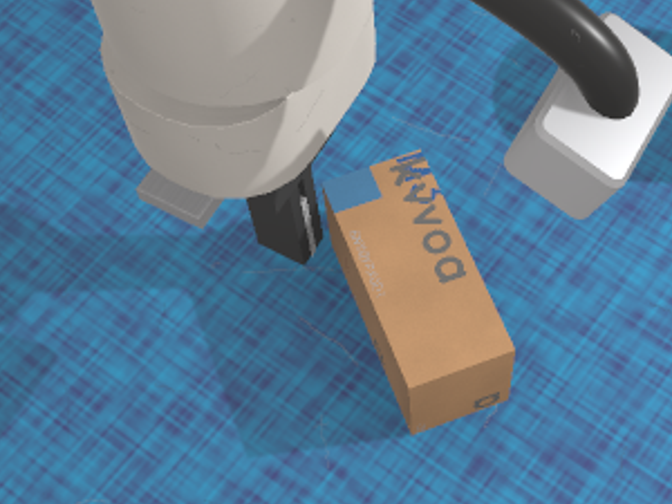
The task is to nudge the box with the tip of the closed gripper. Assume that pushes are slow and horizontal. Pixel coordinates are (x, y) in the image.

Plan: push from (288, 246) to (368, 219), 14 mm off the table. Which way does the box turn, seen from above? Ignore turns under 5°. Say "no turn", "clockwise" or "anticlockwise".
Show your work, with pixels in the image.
In the image, it goes mostly right.
The center of mass is at (416, 292). Projected to the push's height, it's at (416, 301).
The push's line passes above the center of mass.
Pushing right, above the center of mass, turns it clockwise.
Answer: clockwise
